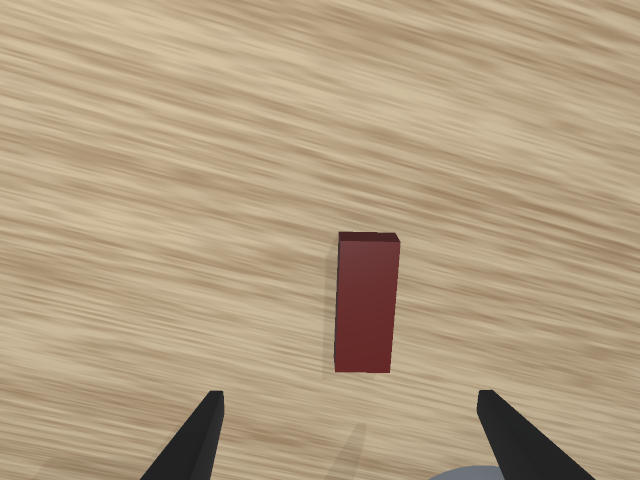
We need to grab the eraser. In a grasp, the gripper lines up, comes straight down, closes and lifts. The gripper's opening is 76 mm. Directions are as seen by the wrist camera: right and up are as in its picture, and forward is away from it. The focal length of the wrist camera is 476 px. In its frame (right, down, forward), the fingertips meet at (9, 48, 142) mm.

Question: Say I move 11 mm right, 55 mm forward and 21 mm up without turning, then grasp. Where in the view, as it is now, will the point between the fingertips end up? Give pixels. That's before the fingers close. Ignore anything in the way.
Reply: (369, 304)

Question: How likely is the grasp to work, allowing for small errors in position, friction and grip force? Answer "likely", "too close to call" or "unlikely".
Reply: too close to call

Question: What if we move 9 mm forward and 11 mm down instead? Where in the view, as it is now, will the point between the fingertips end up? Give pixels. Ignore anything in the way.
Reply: (349, 425)

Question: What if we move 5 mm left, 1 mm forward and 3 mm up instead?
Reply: (334, 391)

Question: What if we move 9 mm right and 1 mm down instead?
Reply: (381, 402)
